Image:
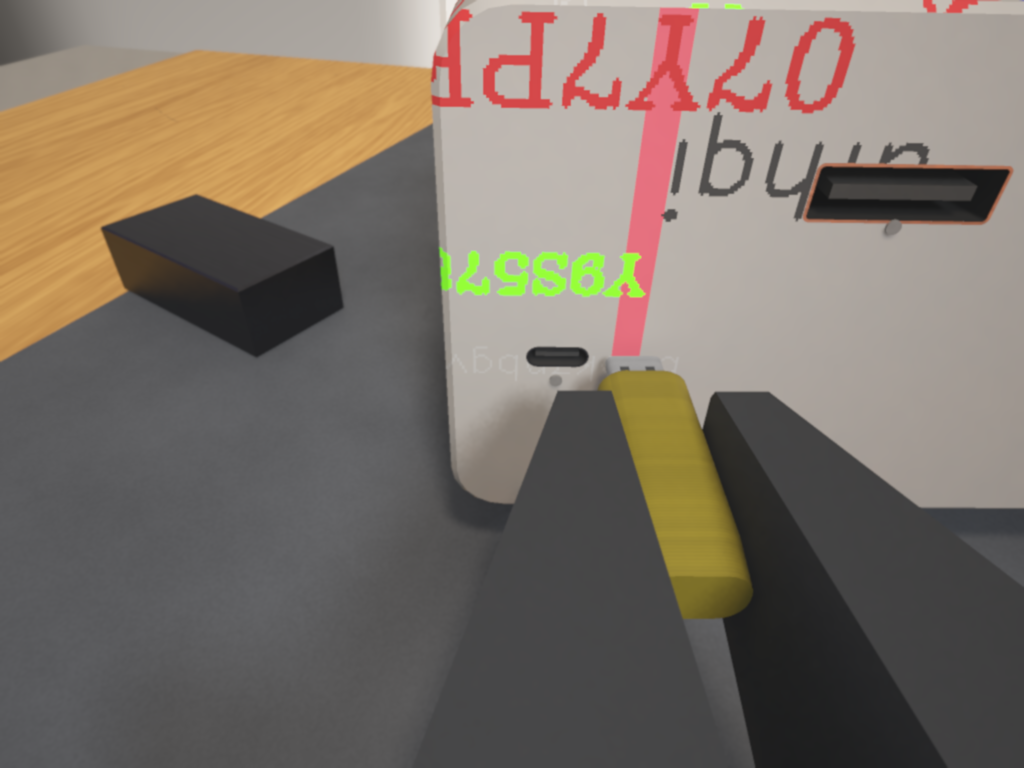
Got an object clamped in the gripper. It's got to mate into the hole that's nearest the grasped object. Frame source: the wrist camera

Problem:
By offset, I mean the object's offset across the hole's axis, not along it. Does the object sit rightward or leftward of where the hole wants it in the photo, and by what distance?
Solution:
Rightward, 11 mm
